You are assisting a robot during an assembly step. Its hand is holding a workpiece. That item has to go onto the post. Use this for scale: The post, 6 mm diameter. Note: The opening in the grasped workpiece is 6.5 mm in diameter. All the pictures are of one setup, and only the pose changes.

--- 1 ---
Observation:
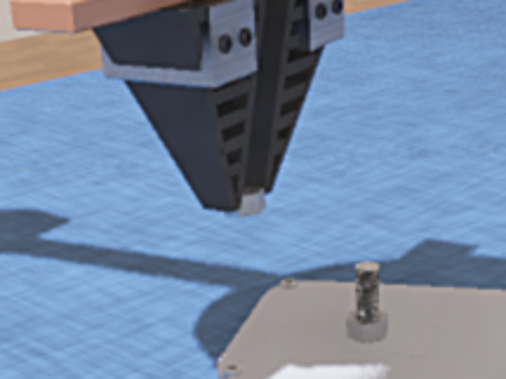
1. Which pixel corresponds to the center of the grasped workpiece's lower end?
(245, 212)
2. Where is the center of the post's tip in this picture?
(367, 265)
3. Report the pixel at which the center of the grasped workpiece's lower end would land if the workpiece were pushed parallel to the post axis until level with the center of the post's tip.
(248, 251)
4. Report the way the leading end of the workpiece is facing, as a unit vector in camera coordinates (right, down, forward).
[0.17, 0.91, 0.39]

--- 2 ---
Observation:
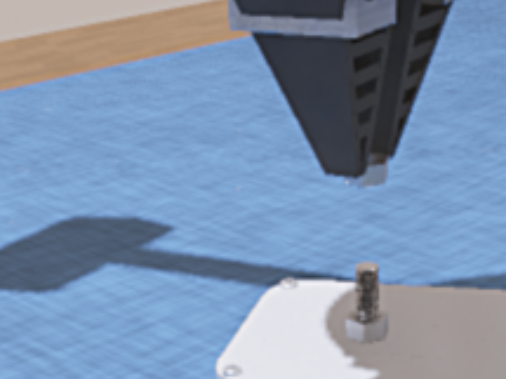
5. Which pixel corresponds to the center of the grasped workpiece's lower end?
(366, 179)
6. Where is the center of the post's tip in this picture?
(367, 265)
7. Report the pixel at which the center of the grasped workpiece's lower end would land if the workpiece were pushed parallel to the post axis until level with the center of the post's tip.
(367, 265)
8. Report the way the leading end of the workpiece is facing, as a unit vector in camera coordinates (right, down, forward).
[0.05, 0.85, 0.52]

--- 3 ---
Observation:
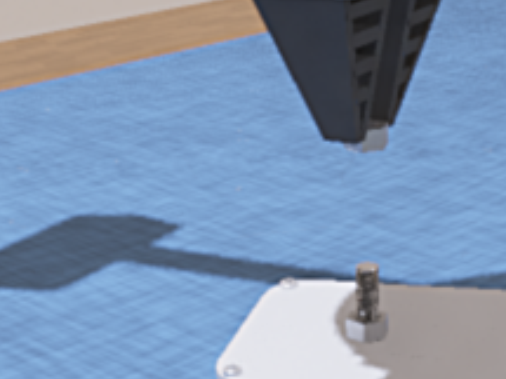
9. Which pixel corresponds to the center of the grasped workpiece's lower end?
(366, 146)
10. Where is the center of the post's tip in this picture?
(367, 265)
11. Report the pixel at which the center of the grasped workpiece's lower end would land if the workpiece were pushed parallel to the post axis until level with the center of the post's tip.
(367, 265)
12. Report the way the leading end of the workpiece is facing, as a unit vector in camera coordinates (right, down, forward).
[0.05, 0.89, 0.46]

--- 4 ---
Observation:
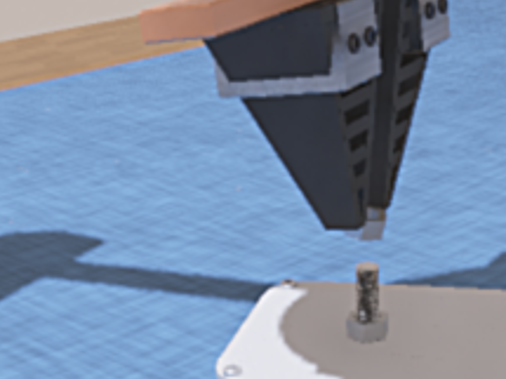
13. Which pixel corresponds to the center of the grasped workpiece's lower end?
(363, 232)
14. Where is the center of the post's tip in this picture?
(367, 265)
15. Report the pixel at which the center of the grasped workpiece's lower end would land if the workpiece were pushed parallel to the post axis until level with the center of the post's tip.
(363, 270)
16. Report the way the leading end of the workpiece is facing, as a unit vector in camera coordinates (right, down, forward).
[-0.09, 0.83, 0.55]

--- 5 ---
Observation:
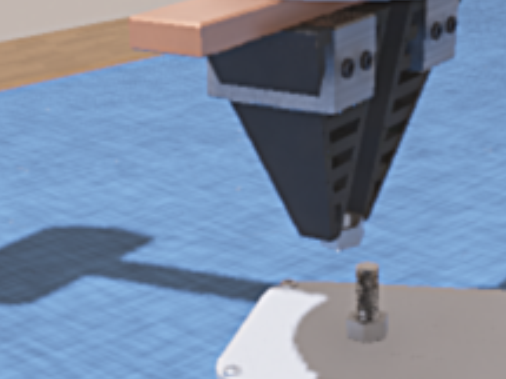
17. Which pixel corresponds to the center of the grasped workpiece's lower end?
(342, 240)
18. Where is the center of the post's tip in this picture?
(367, 265)
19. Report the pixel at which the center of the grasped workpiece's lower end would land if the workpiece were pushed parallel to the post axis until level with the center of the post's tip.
(343, 274)
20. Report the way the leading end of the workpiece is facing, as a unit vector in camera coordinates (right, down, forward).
[0.15, 0.79, 0.59]

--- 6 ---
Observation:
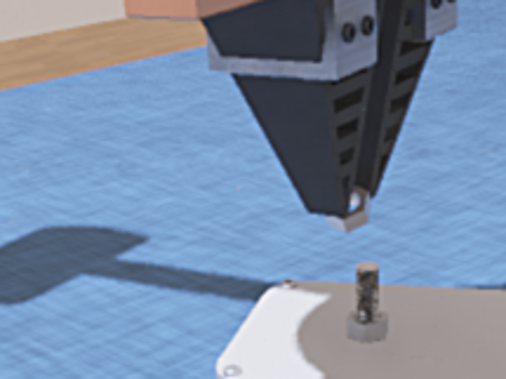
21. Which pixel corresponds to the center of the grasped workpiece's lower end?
(350, 215)
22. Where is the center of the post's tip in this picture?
(367, 265)
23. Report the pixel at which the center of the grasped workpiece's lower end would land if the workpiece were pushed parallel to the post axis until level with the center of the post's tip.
(350, 275)
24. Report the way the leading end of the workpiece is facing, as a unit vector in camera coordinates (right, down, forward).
[0.27, 0.50, 0.82]

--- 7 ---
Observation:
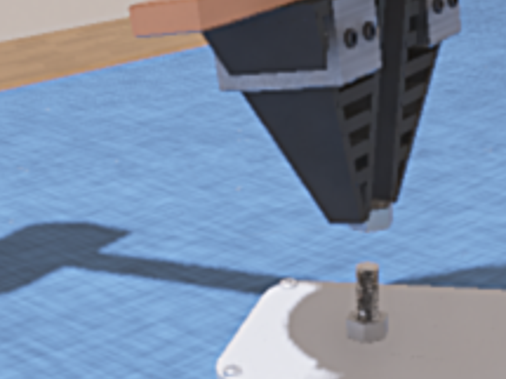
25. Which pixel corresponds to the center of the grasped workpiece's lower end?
(371, 226)
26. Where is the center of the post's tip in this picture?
(367, 265)
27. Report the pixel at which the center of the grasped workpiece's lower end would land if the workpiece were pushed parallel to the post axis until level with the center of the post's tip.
(371, 269)
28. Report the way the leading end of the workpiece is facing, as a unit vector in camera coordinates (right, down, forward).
[0.09, 0.90, 0.43]

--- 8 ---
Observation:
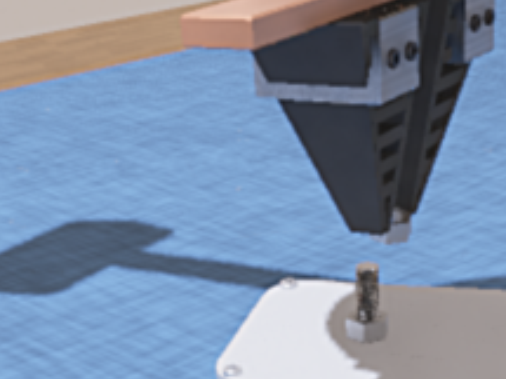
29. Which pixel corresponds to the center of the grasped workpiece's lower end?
(389, 235)
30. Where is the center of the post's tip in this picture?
(367, 265)
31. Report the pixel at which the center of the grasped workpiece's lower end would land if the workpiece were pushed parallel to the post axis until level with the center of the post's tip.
(389, 265)
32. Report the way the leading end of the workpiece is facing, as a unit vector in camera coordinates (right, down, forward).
[0.02, 0.84, 0.55]
